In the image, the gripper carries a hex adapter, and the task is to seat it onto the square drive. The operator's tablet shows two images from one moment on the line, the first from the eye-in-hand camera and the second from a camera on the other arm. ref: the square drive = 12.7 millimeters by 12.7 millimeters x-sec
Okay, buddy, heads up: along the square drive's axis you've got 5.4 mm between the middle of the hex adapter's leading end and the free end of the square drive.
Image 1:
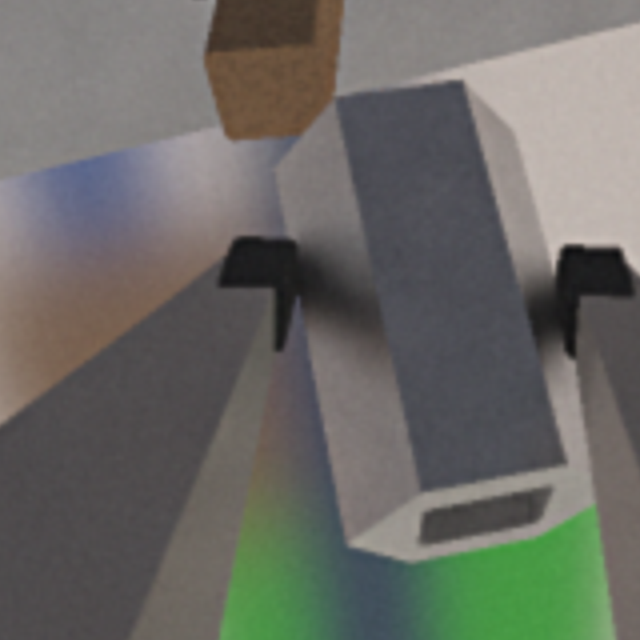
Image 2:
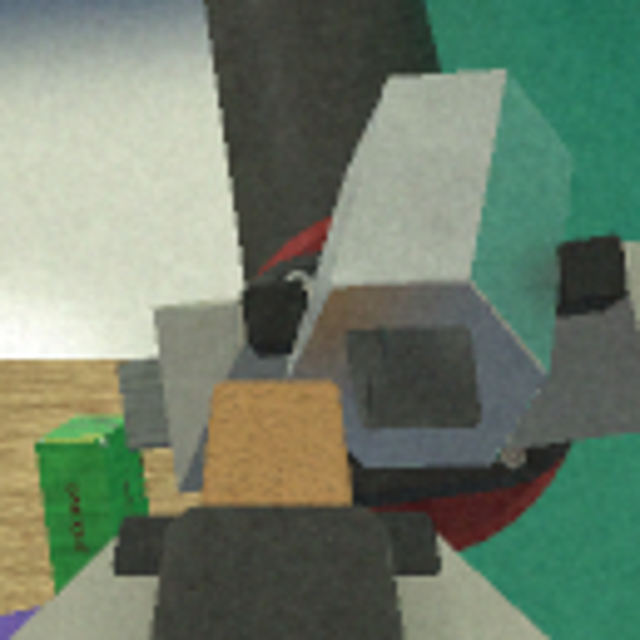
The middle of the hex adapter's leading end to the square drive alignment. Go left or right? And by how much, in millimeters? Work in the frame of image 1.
15.0 mm left
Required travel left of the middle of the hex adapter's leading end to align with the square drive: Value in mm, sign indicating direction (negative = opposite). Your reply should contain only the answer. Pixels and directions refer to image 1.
15.0
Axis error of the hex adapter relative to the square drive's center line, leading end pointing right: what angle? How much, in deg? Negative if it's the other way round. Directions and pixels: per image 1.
-16
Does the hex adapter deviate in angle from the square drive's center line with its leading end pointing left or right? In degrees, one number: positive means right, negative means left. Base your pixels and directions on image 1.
-16
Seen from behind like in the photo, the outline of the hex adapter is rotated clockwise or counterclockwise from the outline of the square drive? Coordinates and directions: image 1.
clockwise
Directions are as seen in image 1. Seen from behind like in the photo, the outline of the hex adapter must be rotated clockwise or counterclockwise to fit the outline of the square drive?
counterclockwise
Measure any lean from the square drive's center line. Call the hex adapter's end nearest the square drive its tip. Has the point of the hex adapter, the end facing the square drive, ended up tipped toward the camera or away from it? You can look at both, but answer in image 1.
Toward the camera
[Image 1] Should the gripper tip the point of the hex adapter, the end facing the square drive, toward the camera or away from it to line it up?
Away from it
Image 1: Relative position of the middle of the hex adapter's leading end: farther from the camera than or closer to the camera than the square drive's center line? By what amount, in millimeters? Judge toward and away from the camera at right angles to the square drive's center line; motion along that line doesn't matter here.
1.2 mm farther
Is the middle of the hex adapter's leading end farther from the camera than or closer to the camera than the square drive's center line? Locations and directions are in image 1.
Farther
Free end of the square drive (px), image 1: (268, 94)
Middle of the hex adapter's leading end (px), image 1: (395, 147)
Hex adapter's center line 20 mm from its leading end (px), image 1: (432, 303)
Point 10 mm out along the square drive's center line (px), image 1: (259, 150)
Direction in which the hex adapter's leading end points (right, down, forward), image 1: [-0.21, -0.88, 0.43]
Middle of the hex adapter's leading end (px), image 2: (413, 379)
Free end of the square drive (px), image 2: (276, 442)
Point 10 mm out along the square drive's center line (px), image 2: (276, 410)
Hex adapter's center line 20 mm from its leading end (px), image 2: (435, 272)
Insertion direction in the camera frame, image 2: [0.02, 0.39, -0.92]
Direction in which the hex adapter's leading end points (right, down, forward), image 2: [-0.17, 0.68, -0.72]
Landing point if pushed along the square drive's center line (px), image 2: (417, 395)
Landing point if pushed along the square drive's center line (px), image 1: (396, 117)
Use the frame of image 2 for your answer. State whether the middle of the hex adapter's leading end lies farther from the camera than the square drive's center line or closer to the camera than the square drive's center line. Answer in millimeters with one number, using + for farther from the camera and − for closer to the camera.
-3.0
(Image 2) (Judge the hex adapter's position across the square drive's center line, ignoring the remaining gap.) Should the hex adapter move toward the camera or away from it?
away
